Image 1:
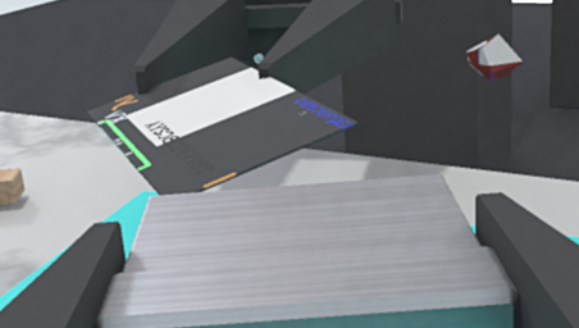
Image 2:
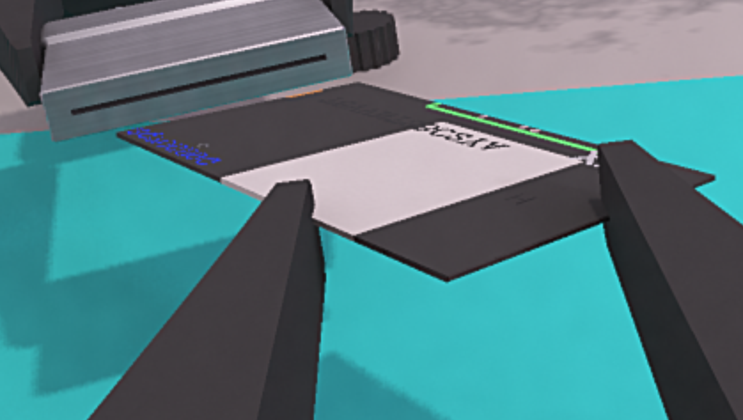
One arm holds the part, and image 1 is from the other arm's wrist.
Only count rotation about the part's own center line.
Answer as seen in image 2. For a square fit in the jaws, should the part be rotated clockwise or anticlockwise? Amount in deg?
Anticlockwise, 8°

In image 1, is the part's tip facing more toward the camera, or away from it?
Toward

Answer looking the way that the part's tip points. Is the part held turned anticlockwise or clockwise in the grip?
Clockwise

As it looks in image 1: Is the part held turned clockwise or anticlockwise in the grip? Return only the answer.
Anticlockwise

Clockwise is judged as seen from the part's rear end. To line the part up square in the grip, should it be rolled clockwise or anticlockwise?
Anticlockwise
